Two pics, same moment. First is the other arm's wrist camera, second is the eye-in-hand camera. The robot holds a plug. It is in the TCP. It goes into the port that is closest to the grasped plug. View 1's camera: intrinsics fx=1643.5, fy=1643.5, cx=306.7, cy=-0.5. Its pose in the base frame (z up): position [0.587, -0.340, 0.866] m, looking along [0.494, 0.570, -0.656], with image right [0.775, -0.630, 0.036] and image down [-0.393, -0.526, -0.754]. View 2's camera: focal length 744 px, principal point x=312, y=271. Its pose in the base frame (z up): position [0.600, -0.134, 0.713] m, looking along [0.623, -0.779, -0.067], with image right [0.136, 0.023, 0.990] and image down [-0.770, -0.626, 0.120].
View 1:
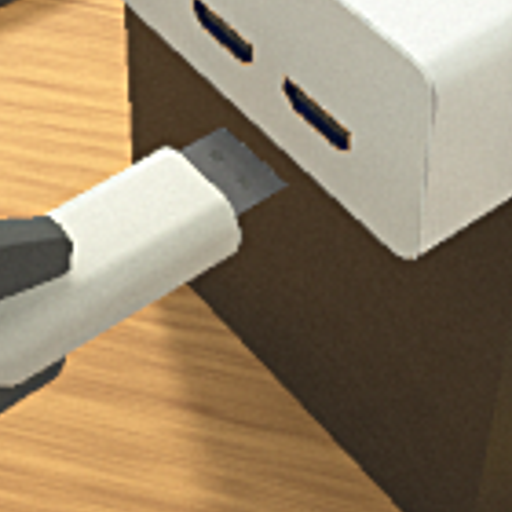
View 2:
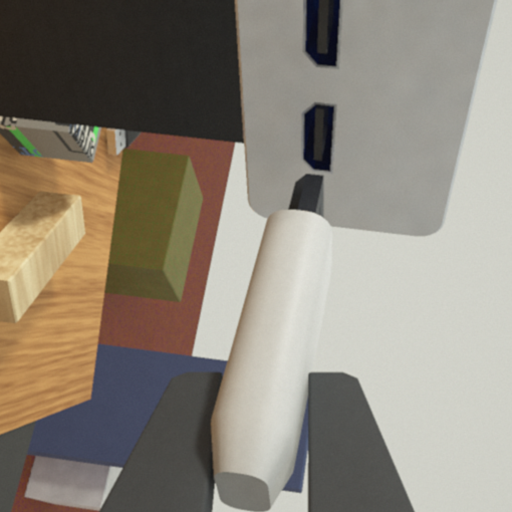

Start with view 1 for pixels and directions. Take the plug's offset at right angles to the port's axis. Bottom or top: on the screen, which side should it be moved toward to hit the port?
top
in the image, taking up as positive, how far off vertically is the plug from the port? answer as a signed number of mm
-1.9 mm
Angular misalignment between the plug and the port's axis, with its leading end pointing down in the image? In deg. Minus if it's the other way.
-1
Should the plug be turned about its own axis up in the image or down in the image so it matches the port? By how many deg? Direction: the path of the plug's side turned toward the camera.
2 degrees down
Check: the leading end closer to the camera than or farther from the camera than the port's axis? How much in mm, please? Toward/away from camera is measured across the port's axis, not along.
2.0 mm closer
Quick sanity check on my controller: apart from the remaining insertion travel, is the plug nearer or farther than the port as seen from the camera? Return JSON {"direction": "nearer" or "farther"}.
{"direction": "nearer"}
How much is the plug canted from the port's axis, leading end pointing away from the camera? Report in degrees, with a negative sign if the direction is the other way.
-1
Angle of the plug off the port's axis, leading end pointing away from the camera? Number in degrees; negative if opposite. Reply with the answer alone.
-1
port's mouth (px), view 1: x=316, y=116
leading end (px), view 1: x=256, y=166
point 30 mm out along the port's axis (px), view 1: x=139, y=214
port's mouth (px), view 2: x=318, y=138
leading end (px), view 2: x=310, y=204
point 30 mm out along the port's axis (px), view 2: x=290, y=276
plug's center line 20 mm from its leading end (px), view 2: x=287, y=303
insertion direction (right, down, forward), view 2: [0.14, -0.77, 0.62]
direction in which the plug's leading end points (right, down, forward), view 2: [0.16, -0.77, 0.62]
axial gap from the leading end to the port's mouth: 12.8 mm
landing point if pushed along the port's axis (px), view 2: x=320, y=151
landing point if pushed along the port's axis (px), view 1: x=329, y=125
